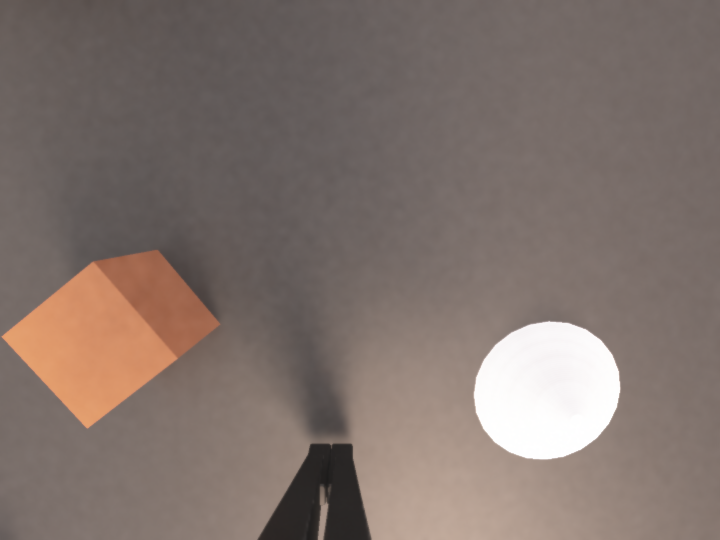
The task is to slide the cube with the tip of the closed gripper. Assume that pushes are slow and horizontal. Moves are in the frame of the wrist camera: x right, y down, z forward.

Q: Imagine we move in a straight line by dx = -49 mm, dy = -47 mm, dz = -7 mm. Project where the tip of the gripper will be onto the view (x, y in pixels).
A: (188, 324)

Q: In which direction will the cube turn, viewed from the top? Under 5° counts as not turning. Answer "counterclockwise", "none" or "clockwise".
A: counterclockwise
